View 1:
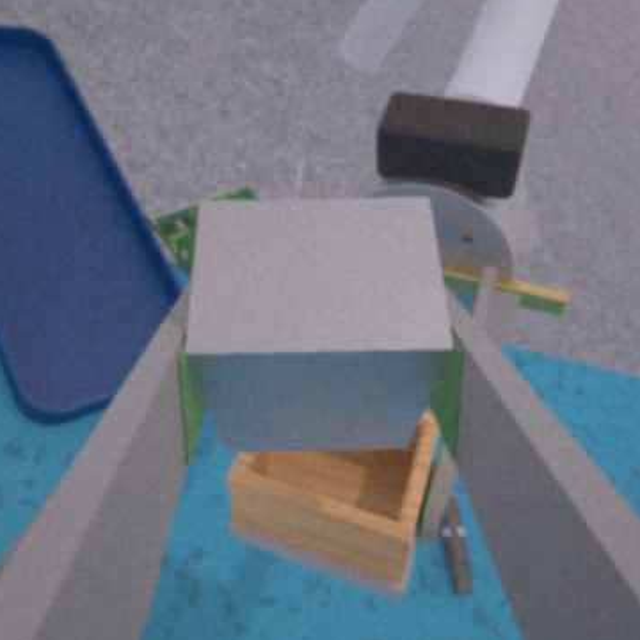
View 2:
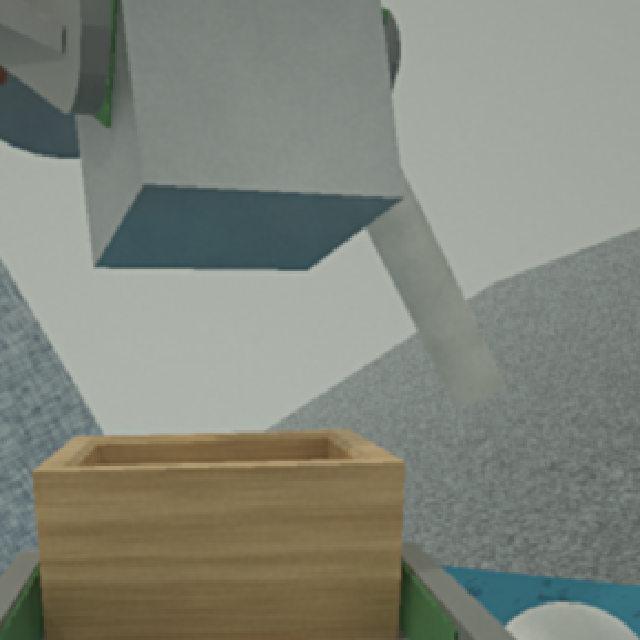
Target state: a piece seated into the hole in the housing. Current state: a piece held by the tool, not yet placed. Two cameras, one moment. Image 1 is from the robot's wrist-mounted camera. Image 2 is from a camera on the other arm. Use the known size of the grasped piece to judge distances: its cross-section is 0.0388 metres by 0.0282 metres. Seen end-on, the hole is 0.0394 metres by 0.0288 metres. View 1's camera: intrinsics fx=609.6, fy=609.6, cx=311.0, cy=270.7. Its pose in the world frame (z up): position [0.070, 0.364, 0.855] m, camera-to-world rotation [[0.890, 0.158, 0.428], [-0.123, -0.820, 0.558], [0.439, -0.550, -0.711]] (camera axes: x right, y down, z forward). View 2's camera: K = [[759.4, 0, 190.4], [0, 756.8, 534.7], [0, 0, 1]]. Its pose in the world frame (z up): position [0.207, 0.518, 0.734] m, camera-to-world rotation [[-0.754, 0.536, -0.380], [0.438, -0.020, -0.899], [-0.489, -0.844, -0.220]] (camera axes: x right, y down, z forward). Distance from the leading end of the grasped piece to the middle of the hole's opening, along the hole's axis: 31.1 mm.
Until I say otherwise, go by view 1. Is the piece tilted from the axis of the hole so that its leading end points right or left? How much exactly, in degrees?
1° left
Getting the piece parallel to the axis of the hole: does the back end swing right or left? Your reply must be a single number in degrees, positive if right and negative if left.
-1
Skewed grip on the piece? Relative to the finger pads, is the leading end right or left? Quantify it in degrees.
0°
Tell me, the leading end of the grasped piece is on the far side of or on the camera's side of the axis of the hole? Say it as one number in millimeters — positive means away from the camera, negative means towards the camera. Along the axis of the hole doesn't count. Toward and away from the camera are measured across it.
-5
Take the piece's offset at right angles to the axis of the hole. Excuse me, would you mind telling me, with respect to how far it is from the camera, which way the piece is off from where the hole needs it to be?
Too near the camera
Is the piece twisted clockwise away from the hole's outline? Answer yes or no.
No
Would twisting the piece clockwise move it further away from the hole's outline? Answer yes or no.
No
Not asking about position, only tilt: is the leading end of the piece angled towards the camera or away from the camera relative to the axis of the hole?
away
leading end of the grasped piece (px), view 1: (314, 388)
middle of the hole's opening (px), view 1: (338, 445)
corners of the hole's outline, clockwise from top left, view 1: (290, 383), (423, 424), (397, 520), (248, 468)
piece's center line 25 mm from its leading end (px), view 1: (315, 339)
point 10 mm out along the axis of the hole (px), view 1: (340, 424)
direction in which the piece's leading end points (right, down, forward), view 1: [0.00, 0.53, 0.85]
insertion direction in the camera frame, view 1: [0.00, 0.74, 0.67]
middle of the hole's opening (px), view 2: (214, 447)
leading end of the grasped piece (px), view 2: (239, 235)
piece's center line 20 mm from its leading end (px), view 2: (224, 103)
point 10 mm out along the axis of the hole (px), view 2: (213, 380)
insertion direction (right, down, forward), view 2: [0.03, 0.97, 0.25]
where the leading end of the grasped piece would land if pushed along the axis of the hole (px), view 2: (241, 440)
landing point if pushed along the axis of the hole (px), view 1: (314, 461)
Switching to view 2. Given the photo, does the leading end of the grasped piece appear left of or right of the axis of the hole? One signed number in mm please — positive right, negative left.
4
